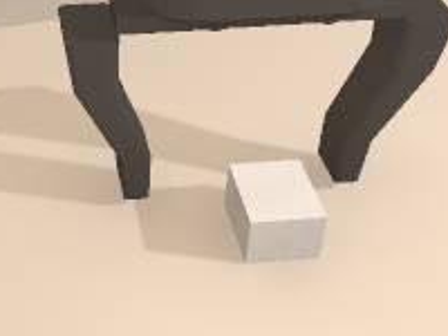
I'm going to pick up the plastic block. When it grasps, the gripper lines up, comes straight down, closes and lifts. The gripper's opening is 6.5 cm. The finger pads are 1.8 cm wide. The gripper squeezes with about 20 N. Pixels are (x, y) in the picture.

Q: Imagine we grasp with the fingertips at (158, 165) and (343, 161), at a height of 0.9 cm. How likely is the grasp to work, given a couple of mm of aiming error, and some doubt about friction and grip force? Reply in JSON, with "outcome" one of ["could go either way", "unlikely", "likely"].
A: {"outcome": "unlikely"}
